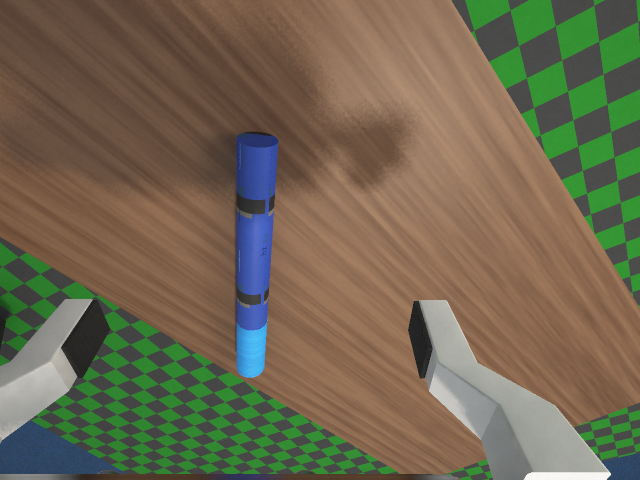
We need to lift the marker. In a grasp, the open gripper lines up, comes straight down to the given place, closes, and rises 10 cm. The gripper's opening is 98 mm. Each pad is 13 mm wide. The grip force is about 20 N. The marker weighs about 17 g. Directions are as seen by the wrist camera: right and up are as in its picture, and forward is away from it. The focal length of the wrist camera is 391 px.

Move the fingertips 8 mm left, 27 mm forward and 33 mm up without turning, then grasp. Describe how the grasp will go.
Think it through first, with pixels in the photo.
Open fingertips: [123, 216] and [374, 217]
Their height above the table: 24 mm
Way in: clear.
Between the pads: nothing. They close 8 mm short of it.
Answer: The fingers miss it, and close on air.

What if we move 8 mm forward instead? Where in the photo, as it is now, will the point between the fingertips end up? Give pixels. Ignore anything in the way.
[261, 310]

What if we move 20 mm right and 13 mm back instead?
[321, 323]

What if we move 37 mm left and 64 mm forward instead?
[202, 289]

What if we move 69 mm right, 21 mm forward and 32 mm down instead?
[450, 389]

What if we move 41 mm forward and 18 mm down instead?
[273, 339]

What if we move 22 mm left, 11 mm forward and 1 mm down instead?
[199, 311]

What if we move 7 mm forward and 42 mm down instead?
[261, 433]
